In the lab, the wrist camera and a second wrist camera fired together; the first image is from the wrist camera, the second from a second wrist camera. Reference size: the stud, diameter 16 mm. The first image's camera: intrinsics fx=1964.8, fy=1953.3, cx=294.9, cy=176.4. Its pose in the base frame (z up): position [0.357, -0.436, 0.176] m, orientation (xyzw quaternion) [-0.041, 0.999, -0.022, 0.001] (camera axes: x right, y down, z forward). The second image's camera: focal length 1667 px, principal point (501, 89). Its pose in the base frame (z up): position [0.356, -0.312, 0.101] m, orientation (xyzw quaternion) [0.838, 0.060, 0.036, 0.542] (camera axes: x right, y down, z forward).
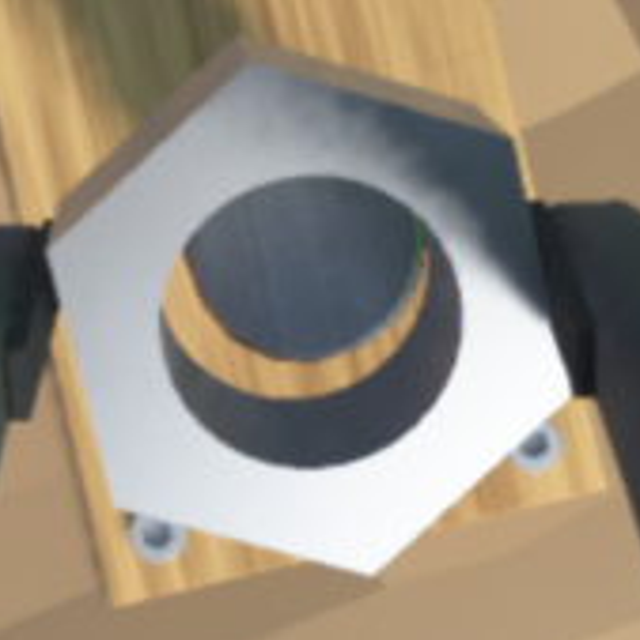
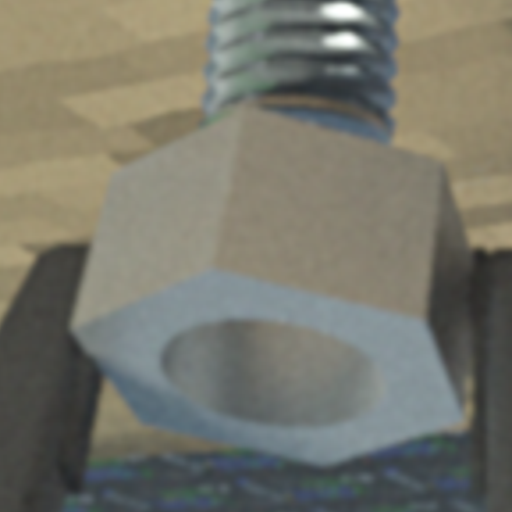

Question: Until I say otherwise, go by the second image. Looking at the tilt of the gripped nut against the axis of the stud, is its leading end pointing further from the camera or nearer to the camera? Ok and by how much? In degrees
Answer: further, 13 deg
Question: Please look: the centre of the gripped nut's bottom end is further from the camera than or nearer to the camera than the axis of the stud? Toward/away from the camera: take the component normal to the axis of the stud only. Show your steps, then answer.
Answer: Leading end at (300, 218), stud at (297, 147)
Gap along the axis ≈ 6.6 mm
Pushed straight on, it lands at (304, 139)
Its miss has a component of 8.2 px nearer to the camera
Scale that way ≈ 4.77 px/mm
Offset = 8.2 / 4.77 = 1.7 mm
Answer: nearer
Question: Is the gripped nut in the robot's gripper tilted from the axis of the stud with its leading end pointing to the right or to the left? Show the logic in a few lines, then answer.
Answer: Leading end at (300, 218)
10 mm back along its center line: (280, 332)
If it were straight, that would be at (293, 344)
The difference has a component of 13.1 px to the left
At about 13.48 px/mm, that's 13.1 / 13.48 = 1.0 mm
Its back end leans asin(1.0 / 10) = 6° that way, so its leading end points to the right
Answer: right
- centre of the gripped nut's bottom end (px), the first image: (292, 267)
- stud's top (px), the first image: (303, 241)
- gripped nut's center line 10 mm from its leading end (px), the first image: (307, 308)
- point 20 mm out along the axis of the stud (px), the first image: (305, 237)
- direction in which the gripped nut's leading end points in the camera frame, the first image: [-0.08, -0.18, 0.98]
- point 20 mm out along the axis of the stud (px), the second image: (282, 394)
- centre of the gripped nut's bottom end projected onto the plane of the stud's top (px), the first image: (292, 267)
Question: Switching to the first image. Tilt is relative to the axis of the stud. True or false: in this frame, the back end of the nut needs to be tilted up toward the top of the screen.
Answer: True
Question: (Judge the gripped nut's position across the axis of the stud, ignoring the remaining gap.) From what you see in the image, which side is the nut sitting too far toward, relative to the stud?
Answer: The left
